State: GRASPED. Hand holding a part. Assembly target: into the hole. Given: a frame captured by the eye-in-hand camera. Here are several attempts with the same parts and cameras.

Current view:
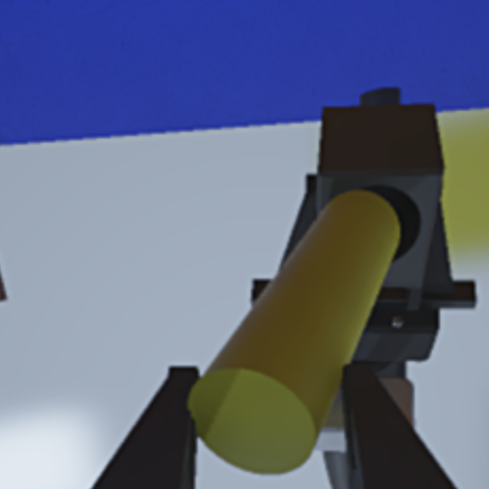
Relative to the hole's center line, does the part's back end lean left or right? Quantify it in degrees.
11.6° left

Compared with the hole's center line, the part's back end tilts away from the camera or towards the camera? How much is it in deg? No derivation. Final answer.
14.8° towards

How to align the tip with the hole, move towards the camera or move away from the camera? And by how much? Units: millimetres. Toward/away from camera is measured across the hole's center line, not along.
4 mm away

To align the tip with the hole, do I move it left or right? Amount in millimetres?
5 mm right

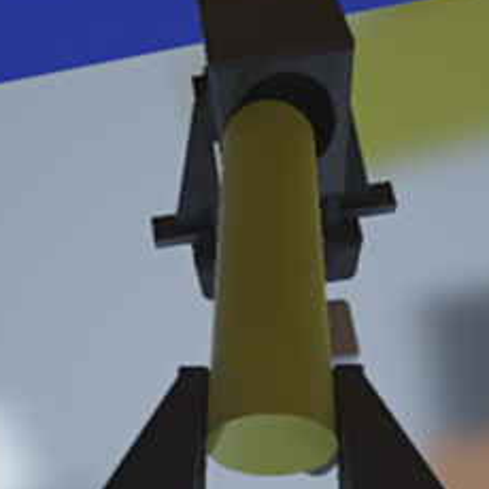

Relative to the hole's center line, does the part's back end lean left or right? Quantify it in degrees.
7.7° left

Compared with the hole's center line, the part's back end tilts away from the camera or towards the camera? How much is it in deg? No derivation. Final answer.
2.3° towards

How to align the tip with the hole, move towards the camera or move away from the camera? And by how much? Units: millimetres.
2 mm towards

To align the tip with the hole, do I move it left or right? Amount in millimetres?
5 mm right

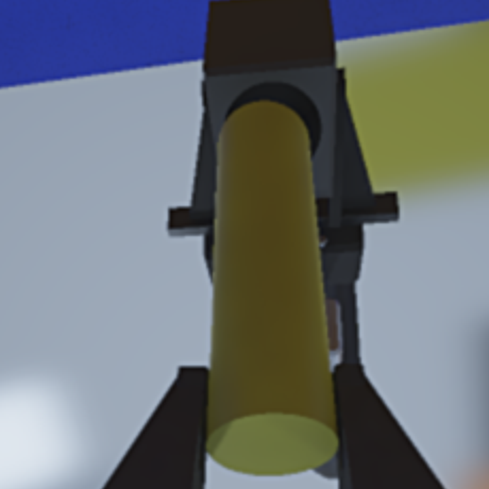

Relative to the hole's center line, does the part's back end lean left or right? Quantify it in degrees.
0.9° right

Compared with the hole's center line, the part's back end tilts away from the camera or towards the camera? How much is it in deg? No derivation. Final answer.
0.1° away

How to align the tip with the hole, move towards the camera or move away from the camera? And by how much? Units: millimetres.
5 mm away

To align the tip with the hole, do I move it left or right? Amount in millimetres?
3 mm right

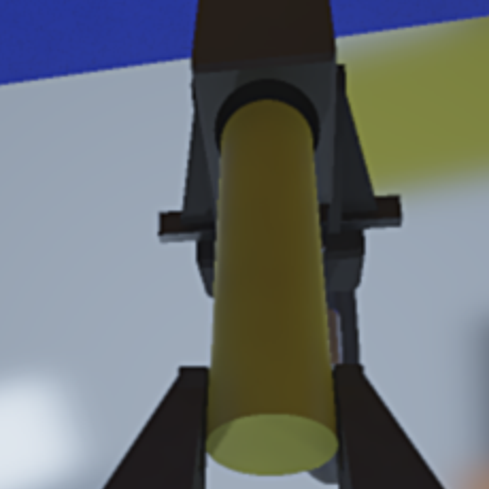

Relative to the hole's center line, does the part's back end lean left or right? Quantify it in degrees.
0.2° right

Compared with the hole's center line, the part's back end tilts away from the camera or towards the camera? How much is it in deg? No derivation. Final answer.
0.0°

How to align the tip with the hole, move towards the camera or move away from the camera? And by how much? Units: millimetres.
2 mm towards

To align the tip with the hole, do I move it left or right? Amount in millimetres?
0 mm

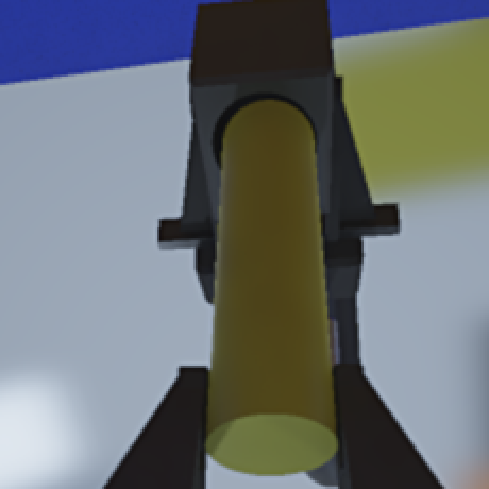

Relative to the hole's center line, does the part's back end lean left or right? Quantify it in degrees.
0.2° right

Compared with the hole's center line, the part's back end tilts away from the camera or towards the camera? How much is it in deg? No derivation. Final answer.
0.0°

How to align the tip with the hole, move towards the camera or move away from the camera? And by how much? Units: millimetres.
0 mm

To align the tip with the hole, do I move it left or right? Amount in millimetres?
1 mm left

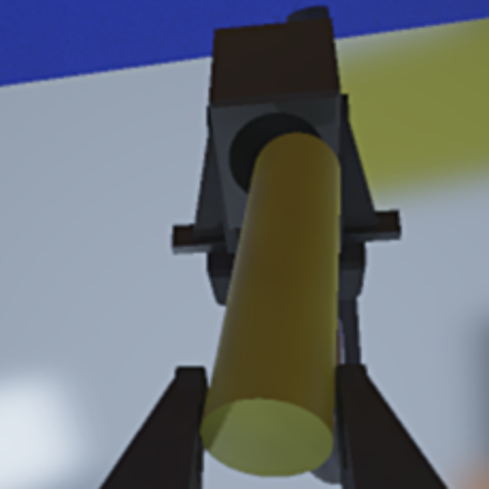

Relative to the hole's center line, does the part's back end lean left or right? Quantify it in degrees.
5.2° left

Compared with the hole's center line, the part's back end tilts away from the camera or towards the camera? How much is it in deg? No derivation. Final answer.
7.1° towards

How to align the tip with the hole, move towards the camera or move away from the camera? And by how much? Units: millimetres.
1 mm away

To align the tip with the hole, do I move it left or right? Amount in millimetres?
6 mm left

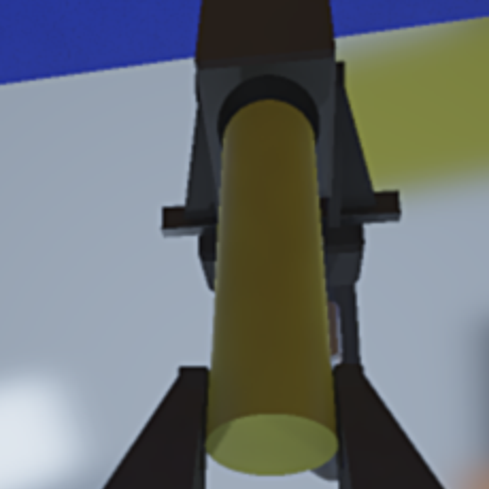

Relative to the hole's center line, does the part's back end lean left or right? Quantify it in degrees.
0.0°

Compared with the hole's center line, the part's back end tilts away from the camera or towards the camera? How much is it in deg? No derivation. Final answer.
0.0°

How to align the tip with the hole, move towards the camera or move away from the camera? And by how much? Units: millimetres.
0 mm

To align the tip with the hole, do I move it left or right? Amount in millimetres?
0 mm
